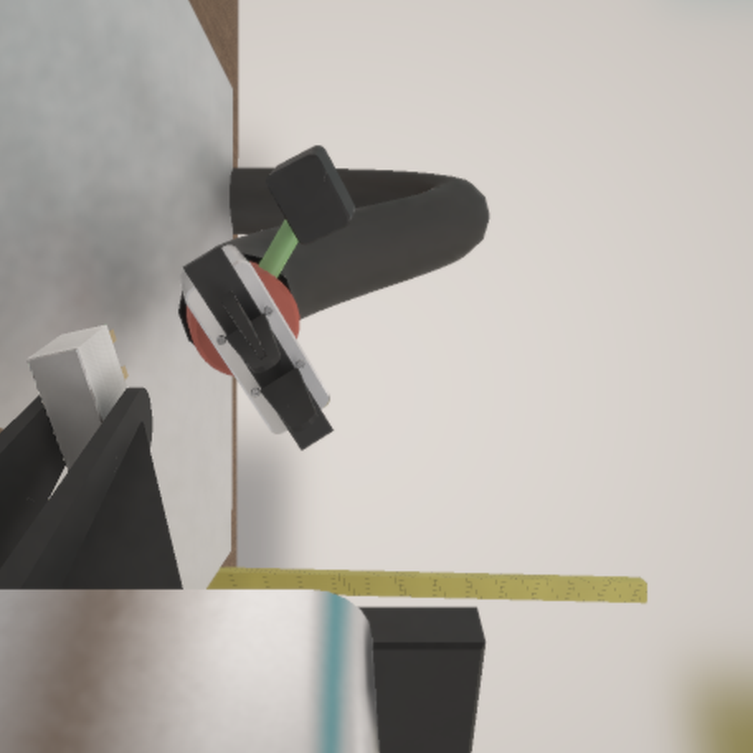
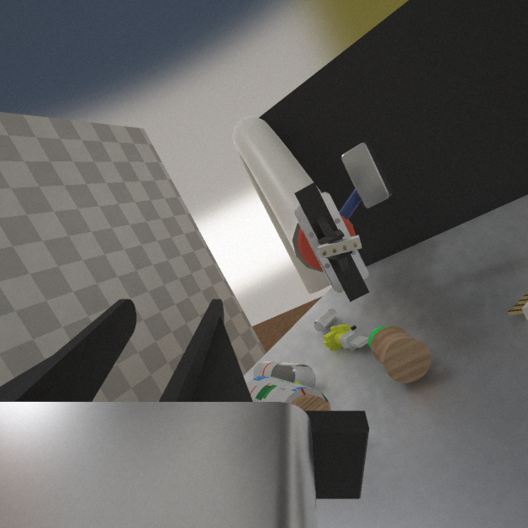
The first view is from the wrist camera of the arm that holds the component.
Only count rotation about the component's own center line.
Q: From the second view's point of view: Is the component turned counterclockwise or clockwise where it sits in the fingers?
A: Clockwise
